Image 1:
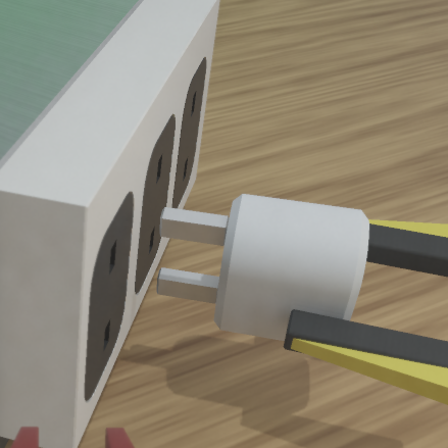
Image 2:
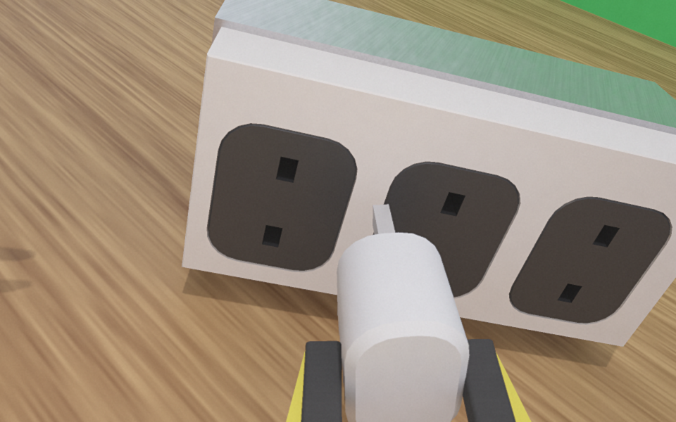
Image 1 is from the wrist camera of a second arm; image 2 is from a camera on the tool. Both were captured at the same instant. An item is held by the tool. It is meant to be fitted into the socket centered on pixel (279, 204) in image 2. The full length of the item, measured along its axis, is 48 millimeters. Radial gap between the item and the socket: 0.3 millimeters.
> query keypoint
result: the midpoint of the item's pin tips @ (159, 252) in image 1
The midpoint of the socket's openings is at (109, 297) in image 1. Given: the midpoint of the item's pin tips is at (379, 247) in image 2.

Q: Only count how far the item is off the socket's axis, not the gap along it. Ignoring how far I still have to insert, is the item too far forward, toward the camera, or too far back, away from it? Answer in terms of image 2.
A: It's too far back.

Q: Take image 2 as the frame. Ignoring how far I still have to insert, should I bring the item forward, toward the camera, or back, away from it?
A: I should bring it forward.

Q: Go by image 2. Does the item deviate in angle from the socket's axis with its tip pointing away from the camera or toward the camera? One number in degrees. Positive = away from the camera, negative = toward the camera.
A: 0

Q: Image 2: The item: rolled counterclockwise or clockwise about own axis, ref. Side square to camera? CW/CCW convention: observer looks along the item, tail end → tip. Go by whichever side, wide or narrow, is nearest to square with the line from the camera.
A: Clockwise

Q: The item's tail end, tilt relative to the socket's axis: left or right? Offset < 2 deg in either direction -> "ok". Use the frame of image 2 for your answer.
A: Right

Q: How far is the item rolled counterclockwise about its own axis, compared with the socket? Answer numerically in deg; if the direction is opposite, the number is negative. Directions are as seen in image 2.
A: 15
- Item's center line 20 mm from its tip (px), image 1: (239, 264)
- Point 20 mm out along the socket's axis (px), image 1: (196, 316)
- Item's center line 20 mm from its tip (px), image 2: (389, 298)
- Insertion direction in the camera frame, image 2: [0.00, -0.57, 0.82]
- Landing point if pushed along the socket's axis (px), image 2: (378, 235)
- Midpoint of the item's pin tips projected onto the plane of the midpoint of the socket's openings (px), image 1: (139, 248)

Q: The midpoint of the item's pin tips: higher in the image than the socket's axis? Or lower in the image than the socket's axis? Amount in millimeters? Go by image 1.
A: 13 mm higher
